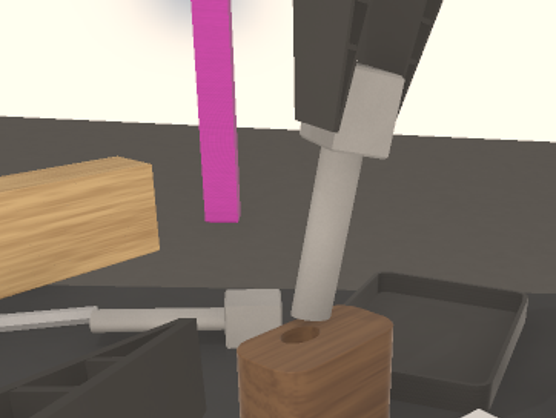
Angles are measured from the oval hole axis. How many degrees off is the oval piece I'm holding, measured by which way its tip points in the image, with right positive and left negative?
-10.3°

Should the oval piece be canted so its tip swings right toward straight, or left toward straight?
Right

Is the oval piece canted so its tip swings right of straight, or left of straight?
Left

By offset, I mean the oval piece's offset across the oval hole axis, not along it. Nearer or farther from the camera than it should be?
farther

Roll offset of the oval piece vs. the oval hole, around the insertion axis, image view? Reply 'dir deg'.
cw 19.4

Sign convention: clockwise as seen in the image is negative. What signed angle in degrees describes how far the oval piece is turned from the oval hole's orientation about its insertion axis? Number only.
-19.4

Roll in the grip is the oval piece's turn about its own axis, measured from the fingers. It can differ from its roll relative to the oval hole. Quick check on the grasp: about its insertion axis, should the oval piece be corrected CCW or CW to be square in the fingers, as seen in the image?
CCW

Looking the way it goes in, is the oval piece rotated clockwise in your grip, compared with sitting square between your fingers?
Yes

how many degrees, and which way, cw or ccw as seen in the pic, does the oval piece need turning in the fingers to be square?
22.5° ccw

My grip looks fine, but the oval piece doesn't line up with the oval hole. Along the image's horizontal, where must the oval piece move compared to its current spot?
To the left of it.

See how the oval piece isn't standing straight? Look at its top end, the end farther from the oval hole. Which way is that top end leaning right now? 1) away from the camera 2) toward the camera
1

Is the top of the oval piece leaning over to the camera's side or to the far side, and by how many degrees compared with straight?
To the far side, 3.2 degrees.
